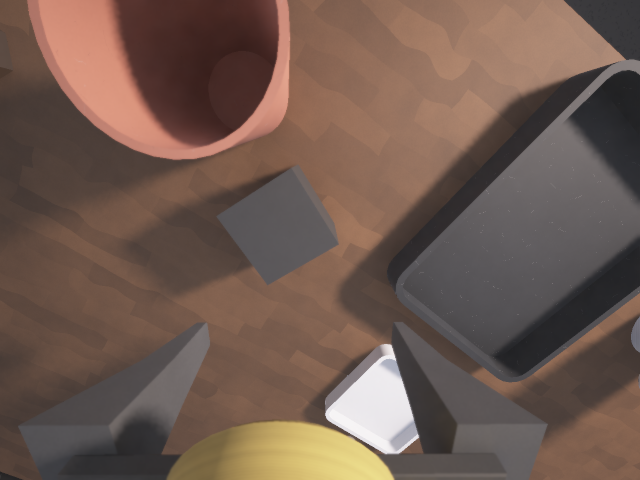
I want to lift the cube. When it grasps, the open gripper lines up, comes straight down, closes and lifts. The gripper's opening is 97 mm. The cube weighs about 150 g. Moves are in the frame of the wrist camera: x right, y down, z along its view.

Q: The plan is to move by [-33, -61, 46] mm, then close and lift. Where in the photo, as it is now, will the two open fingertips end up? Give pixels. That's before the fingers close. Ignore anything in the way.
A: [187, 223] and [326, 223]

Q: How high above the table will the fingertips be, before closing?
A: 34 mm

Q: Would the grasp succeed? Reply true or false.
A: false

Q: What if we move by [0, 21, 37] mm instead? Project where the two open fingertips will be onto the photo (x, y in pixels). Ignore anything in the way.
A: [231, 345] and [377, 345]

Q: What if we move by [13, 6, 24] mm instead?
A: [246, 329] and [403, 329]

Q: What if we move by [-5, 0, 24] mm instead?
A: [216, 319] and [373, 319]

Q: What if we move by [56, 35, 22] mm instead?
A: [314, 378] and [473, 377]
